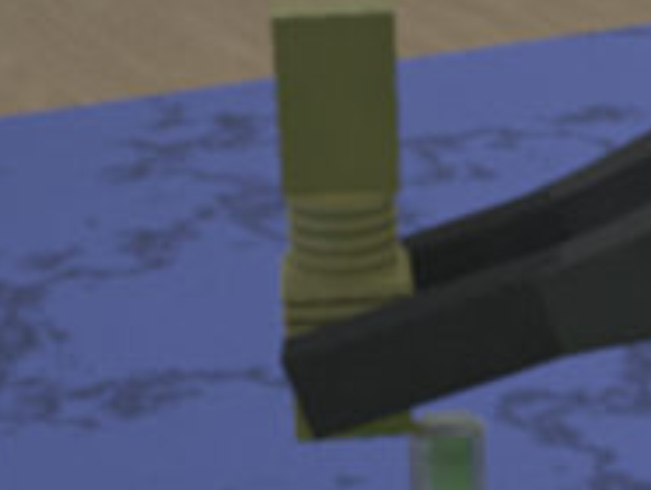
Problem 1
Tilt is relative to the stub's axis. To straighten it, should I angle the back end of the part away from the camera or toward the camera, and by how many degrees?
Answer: Away from the camera, 3 degrees
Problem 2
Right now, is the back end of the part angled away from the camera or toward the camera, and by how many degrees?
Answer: Toward the camera, 3 degrees
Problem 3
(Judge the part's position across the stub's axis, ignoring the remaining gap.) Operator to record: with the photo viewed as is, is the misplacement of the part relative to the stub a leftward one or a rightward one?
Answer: Leftward
